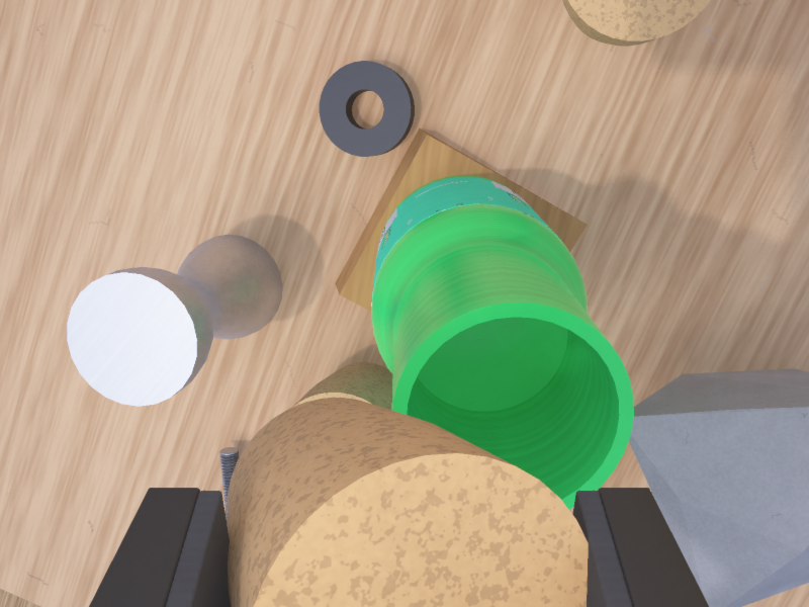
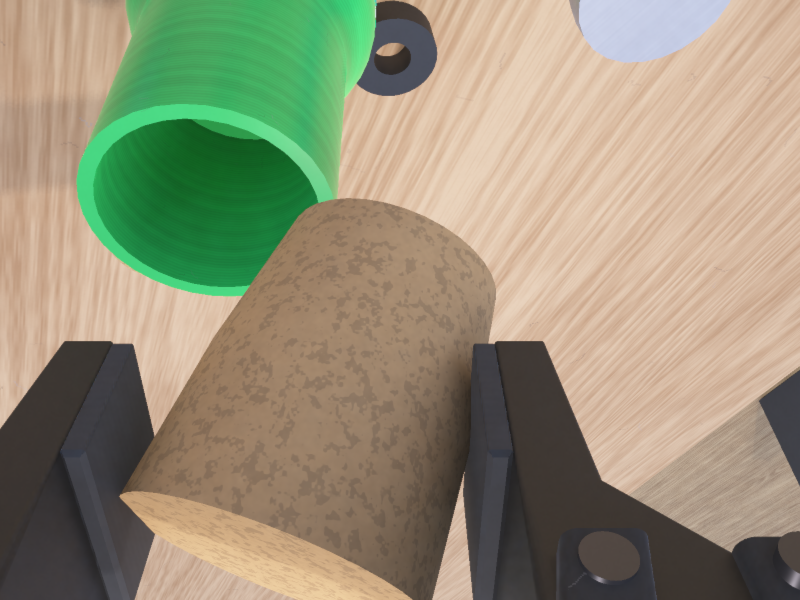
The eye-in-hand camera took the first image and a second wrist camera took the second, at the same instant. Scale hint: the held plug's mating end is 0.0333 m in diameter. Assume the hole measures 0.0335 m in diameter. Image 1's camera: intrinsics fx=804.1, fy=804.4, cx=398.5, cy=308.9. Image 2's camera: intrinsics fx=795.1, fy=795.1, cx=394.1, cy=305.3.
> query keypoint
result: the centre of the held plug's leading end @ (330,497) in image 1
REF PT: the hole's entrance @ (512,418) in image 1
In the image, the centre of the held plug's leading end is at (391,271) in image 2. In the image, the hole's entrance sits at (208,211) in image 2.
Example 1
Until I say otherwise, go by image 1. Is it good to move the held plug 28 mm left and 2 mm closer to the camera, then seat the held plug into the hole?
No. That move goes the wrong way. Tilt the held plug's rear end 19.5° left and 8.8° farther from the camera, pivoting on its leading end. Move the held plug 28 mm right and 2 mm closer to the camera. Then slide it straight in.
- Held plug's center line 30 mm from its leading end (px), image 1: (399,591)
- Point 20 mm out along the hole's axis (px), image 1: (532,481)
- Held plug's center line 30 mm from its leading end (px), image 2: (306,479)
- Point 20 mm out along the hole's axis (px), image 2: (185,312)
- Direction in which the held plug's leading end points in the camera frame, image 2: [0.32, -0.81, 0.49]
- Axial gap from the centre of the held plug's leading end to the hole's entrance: 17 mm
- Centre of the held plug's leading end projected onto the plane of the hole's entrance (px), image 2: (392,189)
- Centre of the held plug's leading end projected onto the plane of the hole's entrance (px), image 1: (338,443)
